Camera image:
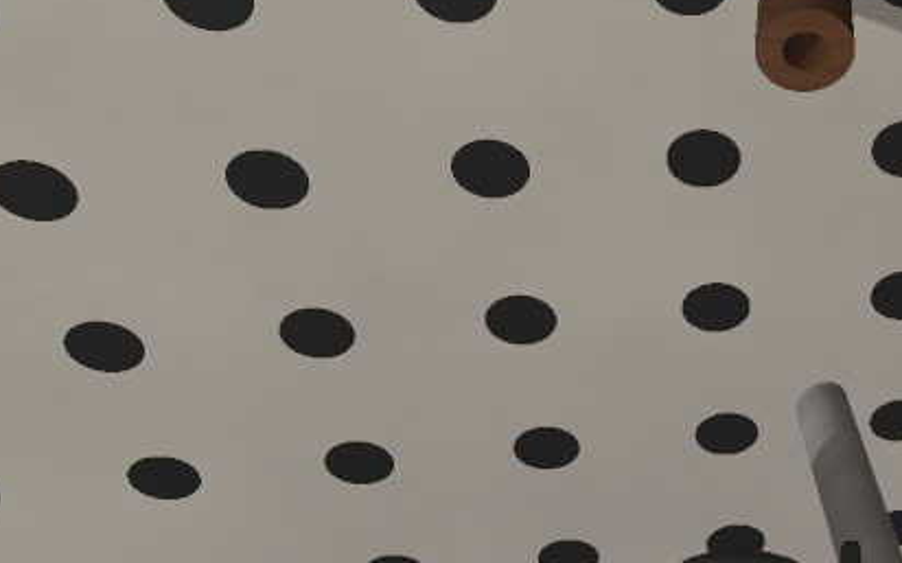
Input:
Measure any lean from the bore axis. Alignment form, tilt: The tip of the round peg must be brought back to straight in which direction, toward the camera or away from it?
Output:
The tip must be brought back 10° toward the camera.

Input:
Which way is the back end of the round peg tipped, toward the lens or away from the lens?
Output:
Toward the lens

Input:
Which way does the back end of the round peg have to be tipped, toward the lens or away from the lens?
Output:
Away from the lens

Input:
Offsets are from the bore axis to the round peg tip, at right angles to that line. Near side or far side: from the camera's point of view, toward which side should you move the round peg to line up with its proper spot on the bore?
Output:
Near side

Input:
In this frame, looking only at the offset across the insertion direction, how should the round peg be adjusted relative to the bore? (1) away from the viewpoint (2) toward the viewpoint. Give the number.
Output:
2

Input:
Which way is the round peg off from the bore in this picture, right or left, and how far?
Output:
Right, 1.2 mm

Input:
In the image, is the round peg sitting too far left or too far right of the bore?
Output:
Right

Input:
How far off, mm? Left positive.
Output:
-1.2 mm

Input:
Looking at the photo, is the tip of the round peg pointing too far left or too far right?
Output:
It's pointing too far left.

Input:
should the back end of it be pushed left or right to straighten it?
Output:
left

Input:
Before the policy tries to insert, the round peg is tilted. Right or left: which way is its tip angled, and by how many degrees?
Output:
Left, 12 degrees
